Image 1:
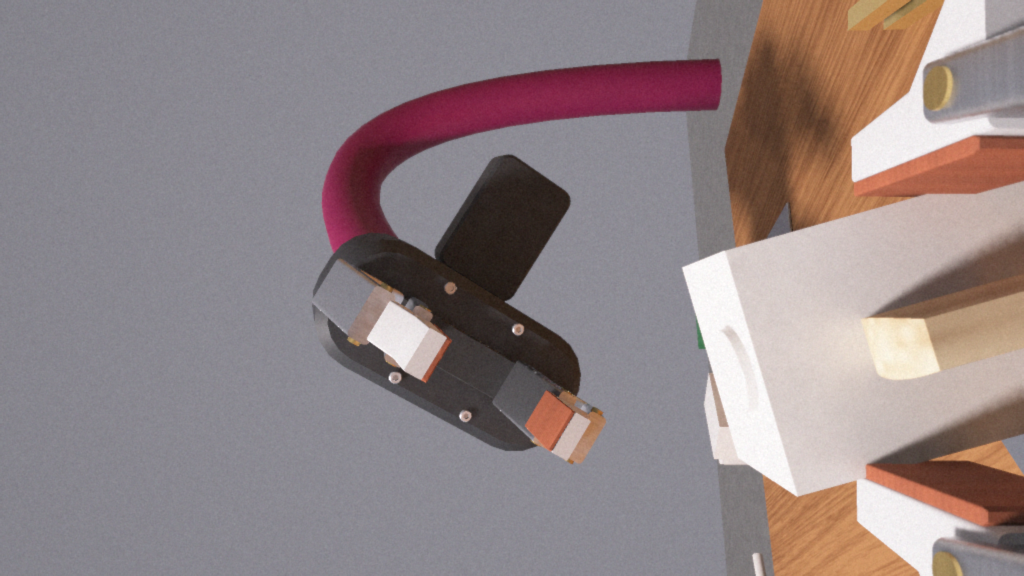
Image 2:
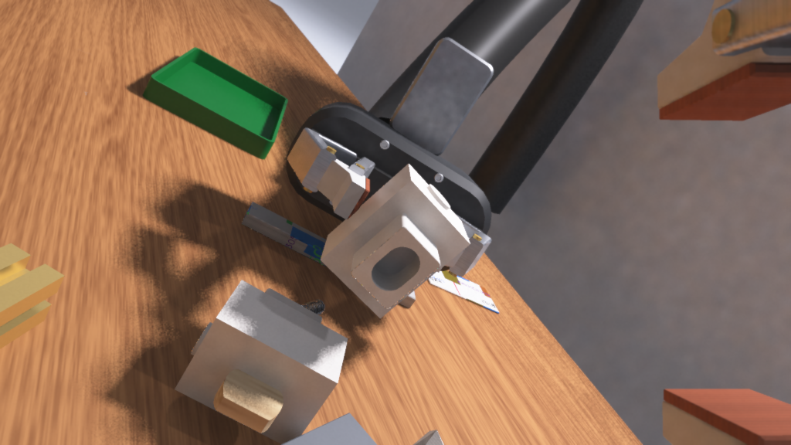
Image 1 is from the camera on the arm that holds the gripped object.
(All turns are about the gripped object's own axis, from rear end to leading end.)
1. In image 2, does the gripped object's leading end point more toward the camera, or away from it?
Toward

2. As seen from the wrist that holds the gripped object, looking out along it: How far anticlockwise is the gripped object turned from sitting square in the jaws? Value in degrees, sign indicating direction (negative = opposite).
16

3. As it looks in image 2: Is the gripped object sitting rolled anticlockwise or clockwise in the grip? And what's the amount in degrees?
16° clockwise

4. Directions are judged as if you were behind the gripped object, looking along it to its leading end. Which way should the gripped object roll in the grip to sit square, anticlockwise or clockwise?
Clockwise

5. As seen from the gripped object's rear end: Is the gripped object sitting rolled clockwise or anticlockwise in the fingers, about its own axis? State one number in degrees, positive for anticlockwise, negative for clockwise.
16
